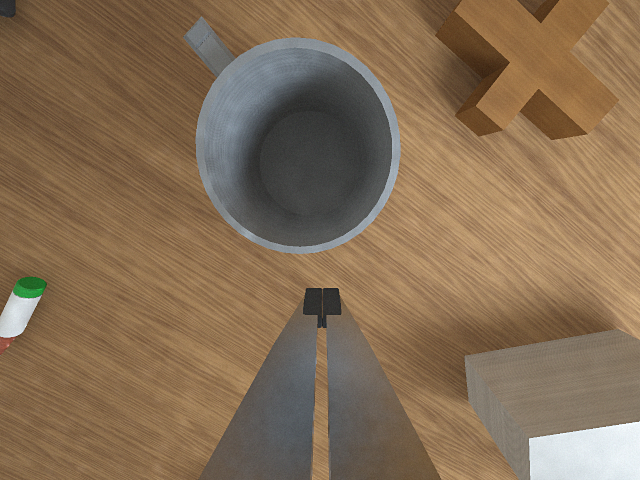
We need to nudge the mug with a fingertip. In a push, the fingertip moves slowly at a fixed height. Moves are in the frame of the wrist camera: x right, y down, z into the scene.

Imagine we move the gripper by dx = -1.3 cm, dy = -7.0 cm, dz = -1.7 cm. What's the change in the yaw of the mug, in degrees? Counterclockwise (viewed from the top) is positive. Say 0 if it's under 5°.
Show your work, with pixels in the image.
The push goes from [322, 292] to [301, 182].
In the image, it goes mostly up.
The center of mass is at [300, 155].
The push's line passes through the center of mass.
Pushing up, through the center of mass, slides it with almost no turn.
Answer: 0

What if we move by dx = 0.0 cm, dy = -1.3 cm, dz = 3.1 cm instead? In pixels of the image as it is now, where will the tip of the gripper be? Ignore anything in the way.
[321, 267]

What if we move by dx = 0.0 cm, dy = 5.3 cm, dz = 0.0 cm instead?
[322, 370]

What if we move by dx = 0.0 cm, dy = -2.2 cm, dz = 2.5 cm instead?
[322, 257]

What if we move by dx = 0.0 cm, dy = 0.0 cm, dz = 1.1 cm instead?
[322, 289]
